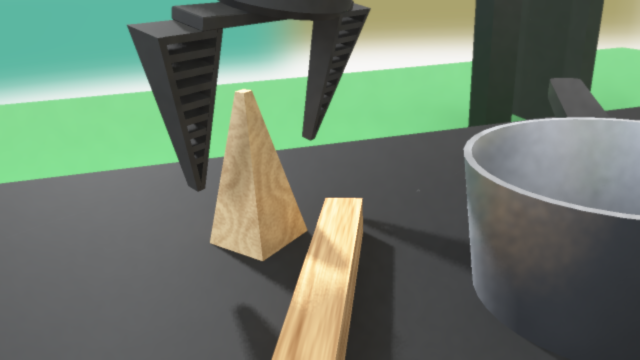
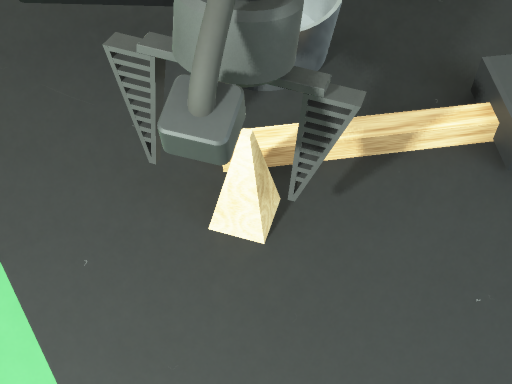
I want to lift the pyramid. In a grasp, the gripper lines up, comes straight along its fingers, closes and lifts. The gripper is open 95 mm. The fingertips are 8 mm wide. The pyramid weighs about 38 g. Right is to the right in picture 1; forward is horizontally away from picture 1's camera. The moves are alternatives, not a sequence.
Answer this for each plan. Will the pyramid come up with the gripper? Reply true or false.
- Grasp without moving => true
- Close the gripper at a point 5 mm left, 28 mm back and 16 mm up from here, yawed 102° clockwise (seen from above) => false
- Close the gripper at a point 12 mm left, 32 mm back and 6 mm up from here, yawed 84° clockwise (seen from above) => false
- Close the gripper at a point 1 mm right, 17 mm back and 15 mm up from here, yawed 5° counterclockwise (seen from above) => true
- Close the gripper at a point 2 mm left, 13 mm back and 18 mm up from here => true
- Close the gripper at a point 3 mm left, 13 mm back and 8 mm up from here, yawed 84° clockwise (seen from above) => true
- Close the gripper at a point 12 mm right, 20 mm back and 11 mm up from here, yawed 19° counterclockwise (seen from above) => false
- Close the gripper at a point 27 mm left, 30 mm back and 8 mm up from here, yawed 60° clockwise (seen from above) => false
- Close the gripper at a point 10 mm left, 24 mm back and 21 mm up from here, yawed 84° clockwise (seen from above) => false
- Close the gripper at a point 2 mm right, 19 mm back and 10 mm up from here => true
